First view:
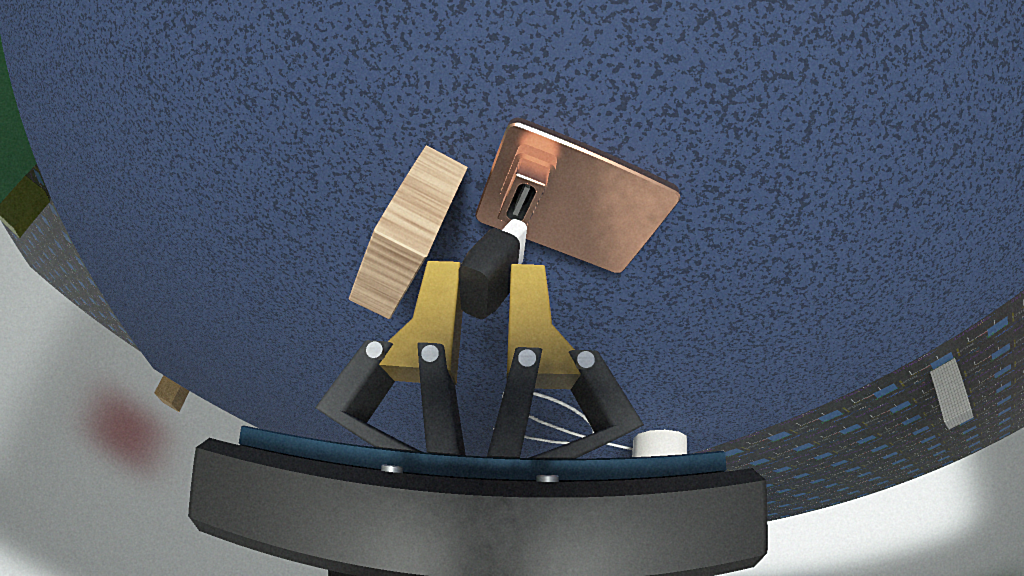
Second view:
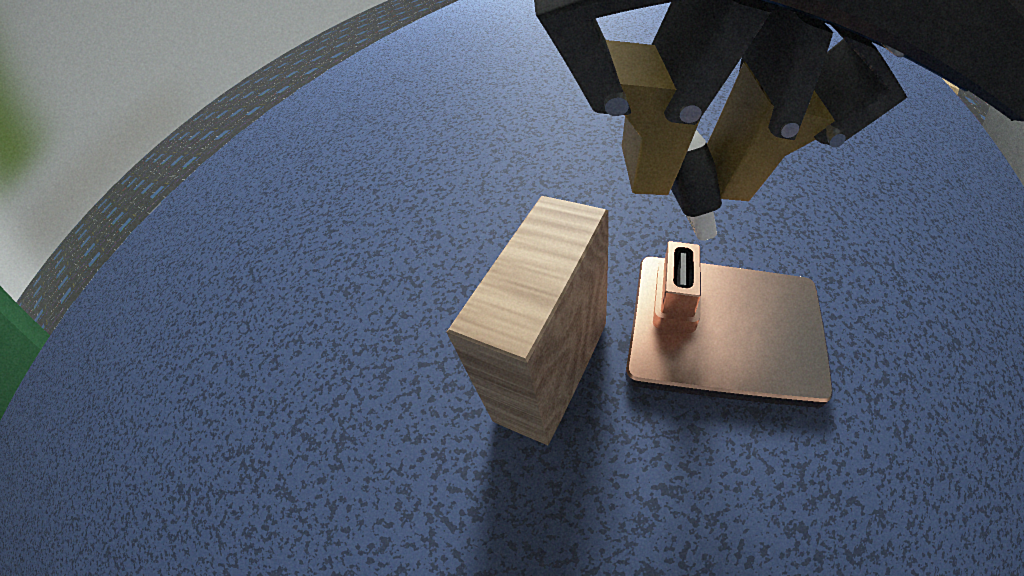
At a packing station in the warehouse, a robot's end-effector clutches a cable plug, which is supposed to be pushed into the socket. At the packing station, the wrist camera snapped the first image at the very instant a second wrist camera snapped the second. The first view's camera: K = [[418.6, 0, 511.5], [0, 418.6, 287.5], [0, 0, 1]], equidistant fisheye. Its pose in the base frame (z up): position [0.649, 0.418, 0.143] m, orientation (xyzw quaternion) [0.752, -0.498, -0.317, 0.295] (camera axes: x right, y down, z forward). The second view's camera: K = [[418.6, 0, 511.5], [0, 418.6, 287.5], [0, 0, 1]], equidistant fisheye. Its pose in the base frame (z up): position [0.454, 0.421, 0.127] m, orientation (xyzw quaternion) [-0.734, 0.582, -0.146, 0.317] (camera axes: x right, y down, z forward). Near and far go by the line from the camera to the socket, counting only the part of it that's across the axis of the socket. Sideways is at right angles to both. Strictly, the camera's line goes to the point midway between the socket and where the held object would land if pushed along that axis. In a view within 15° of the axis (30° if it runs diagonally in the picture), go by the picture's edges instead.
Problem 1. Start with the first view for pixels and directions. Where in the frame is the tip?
(516, 242)
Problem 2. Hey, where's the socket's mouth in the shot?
(520, 203)
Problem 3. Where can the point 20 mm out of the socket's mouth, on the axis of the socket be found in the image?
(510, 240)
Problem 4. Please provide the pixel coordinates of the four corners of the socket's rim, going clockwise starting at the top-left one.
(519, 181), (538, 188), (521, 223), (504, 217)
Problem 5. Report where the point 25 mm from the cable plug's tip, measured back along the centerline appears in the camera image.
(479, 285)
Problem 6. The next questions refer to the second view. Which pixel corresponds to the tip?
(700, 222)
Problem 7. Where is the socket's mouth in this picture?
(683, 266)
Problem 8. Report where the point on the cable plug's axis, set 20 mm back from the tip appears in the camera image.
(687, 164)
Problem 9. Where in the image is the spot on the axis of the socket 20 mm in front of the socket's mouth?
(693, 221)
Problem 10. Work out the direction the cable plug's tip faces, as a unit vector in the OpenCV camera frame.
[0.42, 0.68, 0.59]
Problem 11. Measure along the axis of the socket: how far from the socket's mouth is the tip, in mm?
19.9 mm
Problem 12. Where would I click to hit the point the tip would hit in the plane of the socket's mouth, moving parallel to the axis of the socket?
(690, 267)
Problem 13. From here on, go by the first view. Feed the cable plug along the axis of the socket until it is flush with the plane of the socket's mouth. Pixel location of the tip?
(526, 205)
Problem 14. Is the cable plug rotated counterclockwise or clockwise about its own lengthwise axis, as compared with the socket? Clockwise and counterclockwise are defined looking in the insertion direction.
counterclockwise
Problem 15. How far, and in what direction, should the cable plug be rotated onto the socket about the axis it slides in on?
16 degrees clockwise
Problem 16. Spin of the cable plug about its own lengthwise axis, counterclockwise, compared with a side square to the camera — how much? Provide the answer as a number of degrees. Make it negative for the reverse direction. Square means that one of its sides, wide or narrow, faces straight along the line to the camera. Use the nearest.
27
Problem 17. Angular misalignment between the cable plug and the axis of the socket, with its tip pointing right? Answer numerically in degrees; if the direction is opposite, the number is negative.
17
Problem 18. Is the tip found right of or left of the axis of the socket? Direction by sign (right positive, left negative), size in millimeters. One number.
2.2
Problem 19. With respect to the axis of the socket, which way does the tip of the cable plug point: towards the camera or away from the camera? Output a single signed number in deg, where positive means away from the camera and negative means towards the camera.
6
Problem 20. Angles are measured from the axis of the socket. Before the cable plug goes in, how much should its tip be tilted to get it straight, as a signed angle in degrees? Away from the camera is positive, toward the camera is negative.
-6°
